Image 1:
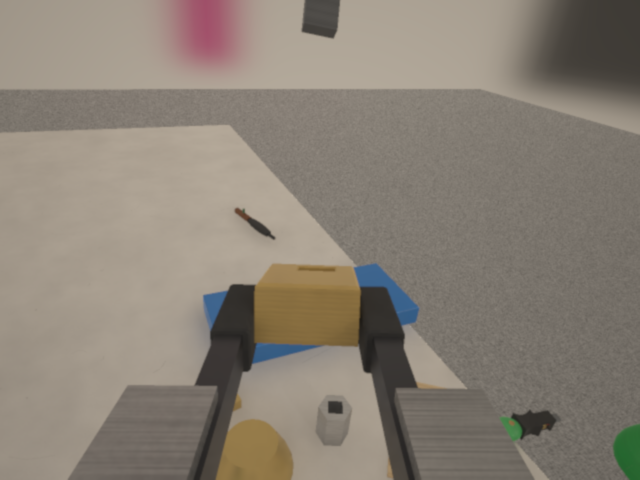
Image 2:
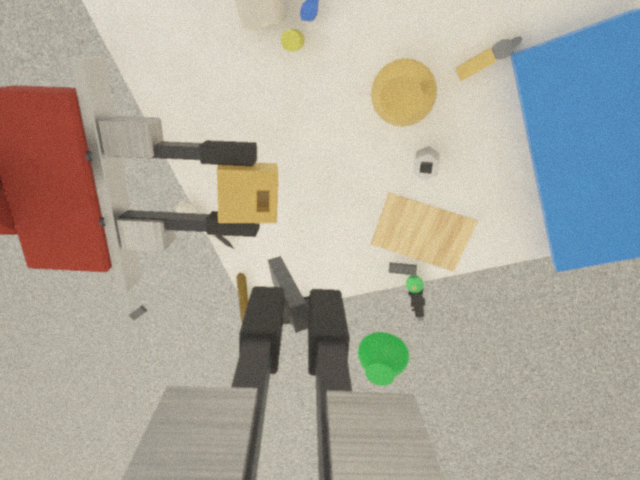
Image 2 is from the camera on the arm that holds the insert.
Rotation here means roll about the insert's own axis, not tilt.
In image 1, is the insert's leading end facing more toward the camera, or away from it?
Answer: toward
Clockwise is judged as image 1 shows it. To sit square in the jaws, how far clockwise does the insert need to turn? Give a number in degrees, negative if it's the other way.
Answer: -11.3
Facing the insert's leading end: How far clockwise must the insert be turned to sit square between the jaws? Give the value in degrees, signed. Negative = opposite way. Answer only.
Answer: -11.3
